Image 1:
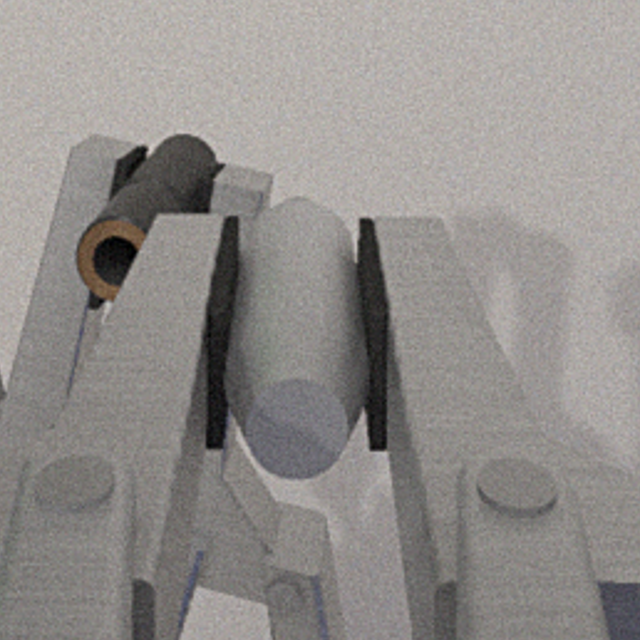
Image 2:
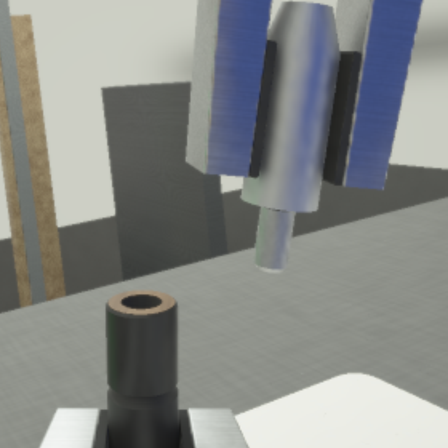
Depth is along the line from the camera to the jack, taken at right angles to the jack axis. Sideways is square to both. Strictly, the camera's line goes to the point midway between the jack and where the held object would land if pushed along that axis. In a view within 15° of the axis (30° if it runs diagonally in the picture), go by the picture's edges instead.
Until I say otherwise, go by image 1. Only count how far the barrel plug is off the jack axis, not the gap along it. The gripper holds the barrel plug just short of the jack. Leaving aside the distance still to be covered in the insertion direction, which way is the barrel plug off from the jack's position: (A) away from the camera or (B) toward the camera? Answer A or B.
B
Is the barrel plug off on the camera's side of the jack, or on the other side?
the camera's side
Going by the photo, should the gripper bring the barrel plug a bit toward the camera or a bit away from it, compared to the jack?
A bit away from the camera, 17 mm.
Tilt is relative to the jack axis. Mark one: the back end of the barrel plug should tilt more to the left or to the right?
left
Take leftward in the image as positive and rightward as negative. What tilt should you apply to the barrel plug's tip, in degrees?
-7°
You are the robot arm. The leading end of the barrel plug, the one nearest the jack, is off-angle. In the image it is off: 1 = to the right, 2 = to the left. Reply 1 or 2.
2
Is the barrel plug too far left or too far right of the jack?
right
